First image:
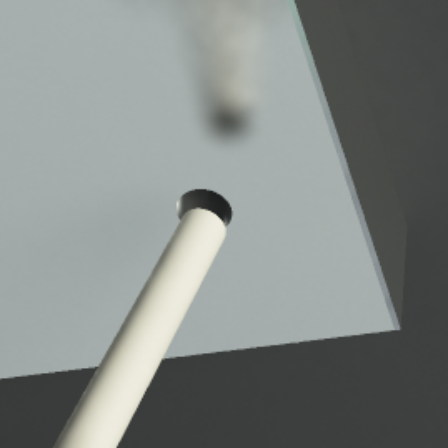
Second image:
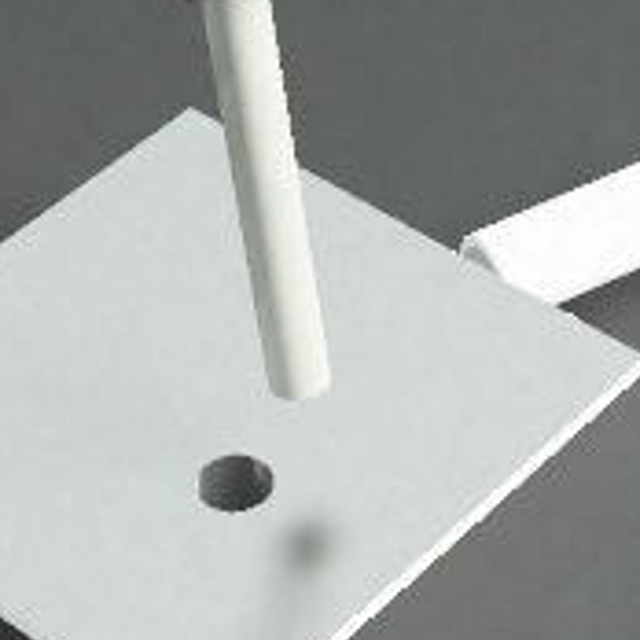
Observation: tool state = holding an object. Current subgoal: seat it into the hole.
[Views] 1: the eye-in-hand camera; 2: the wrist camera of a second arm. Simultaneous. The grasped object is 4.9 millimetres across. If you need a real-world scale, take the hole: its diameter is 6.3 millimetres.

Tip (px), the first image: (203, 227)
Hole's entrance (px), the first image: (204, 211)
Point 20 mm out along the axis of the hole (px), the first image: (173, 339)
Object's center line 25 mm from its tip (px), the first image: (112, 396)
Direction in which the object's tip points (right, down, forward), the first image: [0.32, -0.47, 0.82]
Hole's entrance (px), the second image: (234, 483)
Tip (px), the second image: (299, 381)
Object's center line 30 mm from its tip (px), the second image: (243, 49)
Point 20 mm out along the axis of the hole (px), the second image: (218, 298)
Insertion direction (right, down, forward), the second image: [0.03, 0.78, 0.62]
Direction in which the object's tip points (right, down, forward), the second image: [0.13, 0.87, 0.48]
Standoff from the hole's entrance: 9 mm
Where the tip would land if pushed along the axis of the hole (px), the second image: (305, 465)
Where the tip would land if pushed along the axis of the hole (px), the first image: (216, 172)
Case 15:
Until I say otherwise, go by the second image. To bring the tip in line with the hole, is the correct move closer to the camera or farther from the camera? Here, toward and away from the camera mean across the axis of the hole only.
Closer
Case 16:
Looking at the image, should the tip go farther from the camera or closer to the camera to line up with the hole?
Closer
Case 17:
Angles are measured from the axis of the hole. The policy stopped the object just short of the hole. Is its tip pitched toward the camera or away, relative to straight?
Its tip is pitched toward the camera.
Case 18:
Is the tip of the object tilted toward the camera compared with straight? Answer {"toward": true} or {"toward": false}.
{"toward": true}
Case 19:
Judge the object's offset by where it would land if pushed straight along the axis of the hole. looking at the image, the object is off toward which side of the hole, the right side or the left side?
the right side
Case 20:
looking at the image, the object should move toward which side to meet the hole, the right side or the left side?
the left side
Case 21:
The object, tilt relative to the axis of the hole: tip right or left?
Right
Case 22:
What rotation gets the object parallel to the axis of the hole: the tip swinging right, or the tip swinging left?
Left
